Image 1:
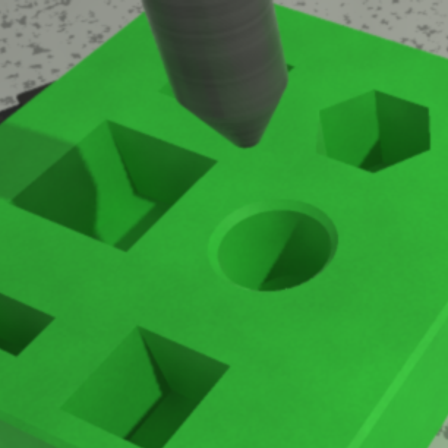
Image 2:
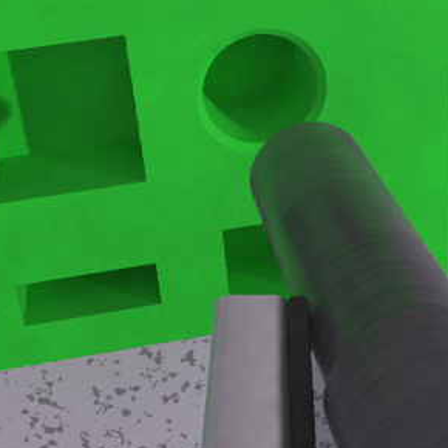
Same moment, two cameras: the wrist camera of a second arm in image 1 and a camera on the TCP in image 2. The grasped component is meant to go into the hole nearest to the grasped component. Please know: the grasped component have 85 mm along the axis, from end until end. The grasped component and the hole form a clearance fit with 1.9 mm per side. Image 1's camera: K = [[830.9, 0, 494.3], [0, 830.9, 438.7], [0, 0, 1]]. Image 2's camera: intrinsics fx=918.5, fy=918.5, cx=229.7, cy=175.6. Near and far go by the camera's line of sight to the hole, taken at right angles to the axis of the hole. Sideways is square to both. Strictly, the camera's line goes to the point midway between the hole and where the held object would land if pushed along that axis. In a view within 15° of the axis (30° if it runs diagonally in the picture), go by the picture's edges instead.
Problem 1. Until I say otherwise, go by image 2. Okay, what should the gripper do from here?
It's lined up and straight, so guide it straight in.
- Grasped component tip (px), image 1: (246, 138)
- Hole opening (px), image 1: (273, 243)
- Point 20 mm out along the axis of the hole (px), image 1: (248, 156)
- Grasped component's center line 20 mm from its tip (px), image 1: (214, 22)
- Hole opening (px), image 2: (261, 93)
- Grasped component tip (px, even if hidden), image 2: (292, 146)
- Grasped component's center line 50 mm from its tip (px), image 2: (389, 333)
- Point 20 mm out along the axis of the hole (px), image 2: (284, 137)
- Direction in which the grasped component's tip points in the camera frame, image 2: [-0.16, -0.45, 0.88]
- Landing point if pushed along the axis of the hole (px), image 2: (264, 91)
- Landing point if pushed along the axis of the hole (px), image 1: (275, 243)
